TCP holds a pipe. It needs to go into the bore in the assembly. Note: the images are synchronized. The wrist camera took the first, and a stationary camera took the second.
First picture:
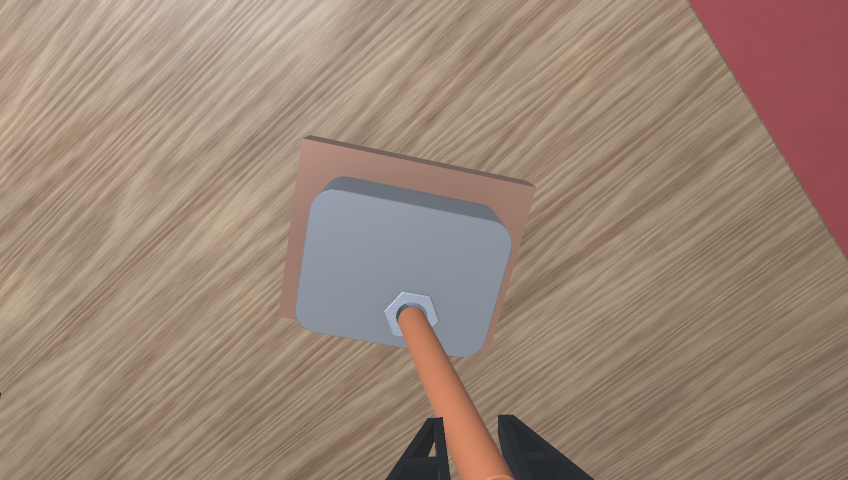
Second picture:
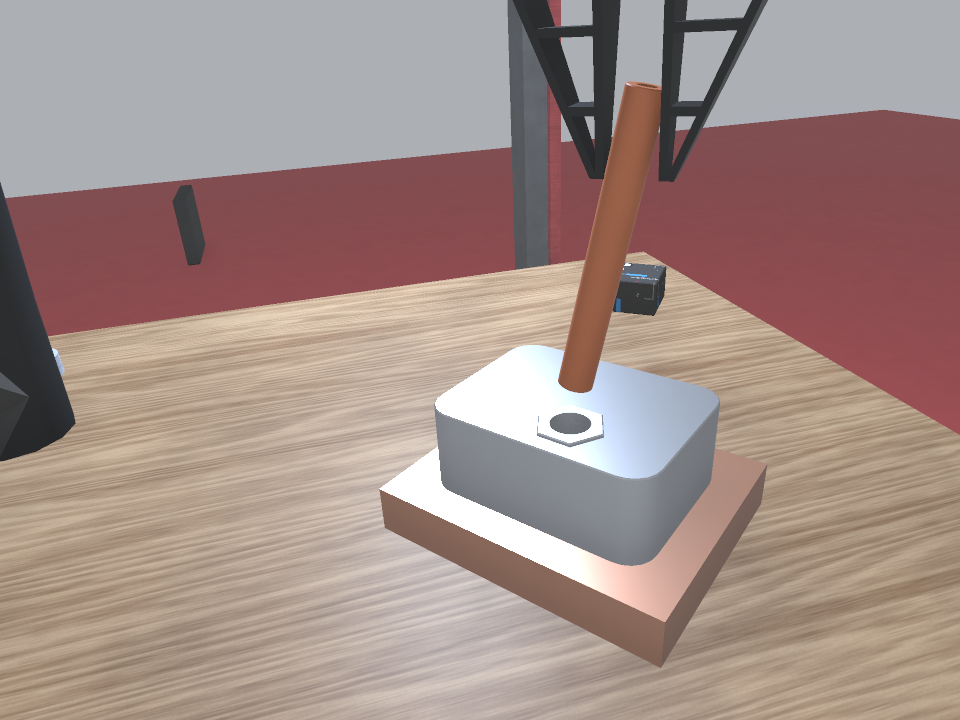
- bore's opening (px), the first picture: [411, 316]
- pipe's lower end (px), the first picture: [411, 319]
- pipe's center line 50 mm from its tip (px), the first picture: [446, 393]
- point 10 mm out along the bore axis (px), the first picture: [411, 328]
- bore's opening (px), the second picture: [570, 423]
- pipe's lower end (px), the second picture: [575, 383]
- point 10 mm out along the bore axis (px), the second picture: [570, 395]
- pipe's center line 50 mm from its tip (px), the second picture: [612, 230]
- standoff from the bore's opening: 12 mm
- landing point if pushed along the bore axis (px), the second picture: [574, 416]
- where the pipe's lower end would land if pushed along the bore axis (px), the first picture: [411, 306]

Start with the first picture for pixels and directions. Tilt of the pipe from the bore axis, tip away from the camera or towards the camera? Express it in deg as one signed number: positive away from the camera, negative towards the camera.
1

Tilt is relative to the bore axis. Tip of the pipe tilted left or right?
Left

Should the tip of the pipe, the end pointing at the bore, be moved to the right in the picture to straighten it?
Yes

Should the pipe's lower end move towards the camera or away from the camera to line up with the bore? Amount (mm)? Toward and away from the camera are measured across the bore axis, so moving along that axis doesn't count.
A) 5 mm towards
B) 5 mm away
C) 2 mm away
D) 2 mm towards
B

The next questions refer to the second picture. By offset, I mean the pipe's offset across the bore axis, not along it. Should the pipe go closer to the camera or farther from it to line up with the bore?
Closer

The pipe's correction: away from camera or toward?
Toward the camera.
